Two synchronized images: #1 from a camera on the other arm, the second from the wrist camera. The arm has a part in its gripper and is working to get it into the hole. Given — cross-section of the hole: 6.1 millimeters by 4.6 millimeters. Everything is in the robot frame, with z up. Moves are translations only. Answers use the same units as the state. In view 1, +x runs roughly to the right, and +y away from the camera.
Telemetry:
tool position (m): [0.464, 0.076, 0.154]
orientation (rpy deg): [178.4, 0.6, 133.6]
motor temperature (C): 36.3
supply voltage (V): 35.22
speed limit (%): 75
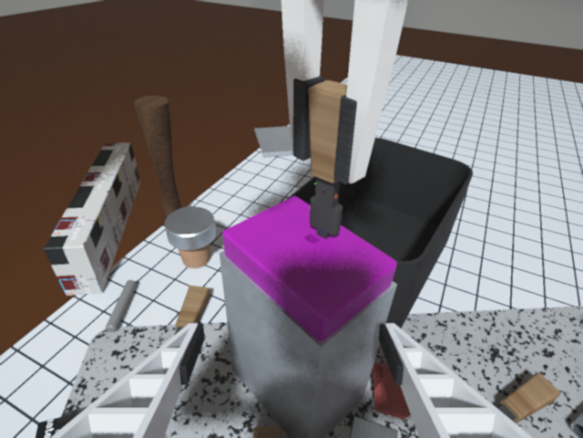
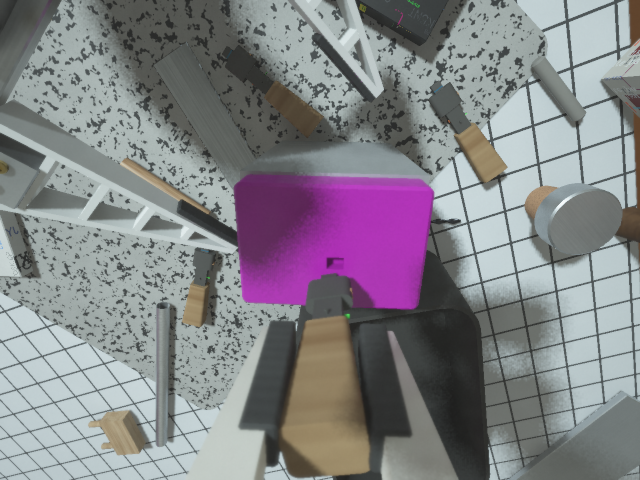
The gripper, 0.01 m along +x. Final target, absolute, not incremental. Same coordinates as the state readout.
[0.474, 0.076, 0.154]

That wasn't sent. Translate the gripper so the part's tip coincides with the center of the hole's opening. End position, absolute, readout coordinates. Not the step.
[0.458, 0.073, 0.154]
